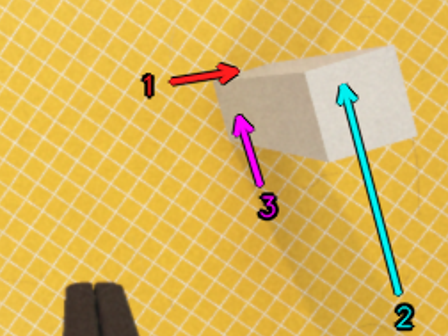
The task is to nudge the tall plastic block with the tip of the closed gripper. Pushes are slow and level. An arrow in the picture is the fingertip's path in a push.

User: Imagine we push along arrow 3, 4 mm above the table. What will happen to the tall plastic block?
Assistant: It slides, and turns clockwise by about 25° (seen from above).

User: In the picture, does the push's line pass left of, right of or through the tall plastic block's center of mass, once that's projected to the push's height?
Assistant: Left of it
